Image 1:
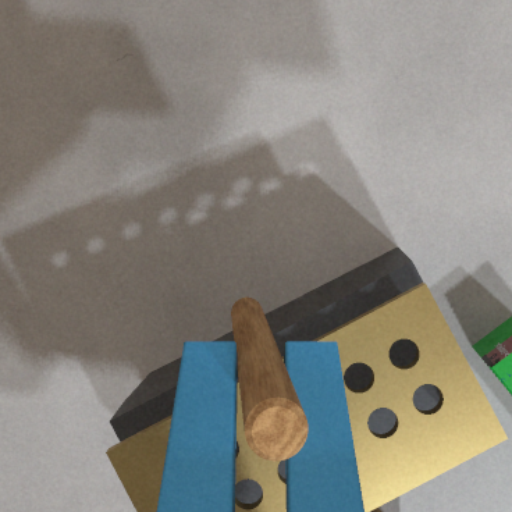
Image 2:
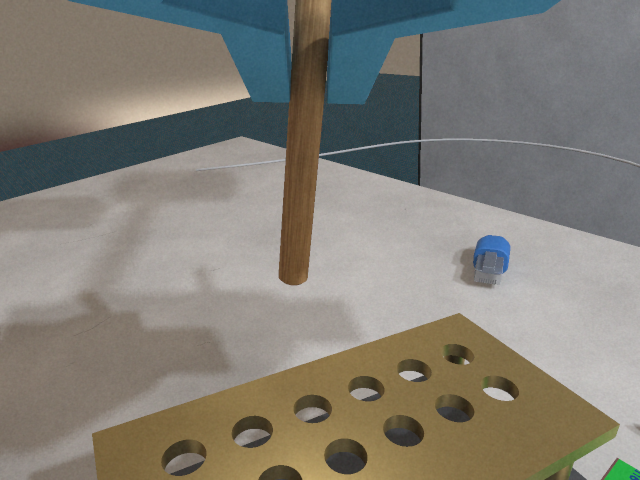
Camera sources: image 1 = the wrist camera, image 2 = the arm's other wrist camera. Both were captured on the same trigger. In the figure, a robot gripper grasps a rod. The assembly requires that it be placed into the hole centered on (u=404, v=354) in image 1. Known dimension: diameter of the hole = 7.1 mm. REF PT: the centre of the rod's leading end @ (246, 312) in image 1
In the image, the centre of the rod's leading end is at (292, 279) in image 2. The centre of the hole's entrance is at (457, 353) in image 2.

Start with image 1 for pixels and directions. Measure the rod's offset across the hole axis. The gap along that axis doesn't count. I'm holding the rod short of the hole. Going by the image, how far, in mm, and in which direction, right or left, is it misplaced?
36.0 mm, left

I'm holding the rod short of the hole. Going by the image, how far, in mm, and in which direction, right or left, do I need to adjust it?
36.0 mm, right

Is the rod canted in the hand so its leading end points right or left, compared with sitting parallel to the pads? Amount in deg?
left, 4°

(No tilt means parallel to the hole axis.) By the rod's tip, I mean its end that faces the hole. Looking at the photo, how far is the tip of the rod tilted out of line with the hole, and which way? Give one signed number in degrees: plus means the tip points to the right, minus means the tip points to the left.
-4°

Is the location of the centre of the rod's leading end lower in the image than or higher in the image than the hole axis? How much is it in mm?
higher, 11.3 mm

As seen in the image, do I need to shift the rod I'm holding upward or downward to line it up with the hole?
downward

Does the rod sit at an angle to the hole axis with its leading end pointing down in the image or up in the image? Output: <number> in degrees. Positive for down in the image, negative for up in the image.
-1
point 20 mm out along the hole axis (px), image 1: (425, 375)
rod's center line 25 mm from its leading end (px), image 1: (252, 336)
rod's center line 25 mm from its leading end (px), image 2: (300, 174)
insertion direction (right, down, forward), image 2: [-0.02, 0.92, 0.40]
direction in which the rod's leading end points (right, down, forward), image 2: [-0.09, 0.91, 0.41]
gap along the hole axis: 11.4 mm
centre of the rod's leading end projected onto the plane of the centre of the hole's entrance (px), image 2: (293, 321)
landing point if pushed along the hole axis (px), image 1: (248, 304)

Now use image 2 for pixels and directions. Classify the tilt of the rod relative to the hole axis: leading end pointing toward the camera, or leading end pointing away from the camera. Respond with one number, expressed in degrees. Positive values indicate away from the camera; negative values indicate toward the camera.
0
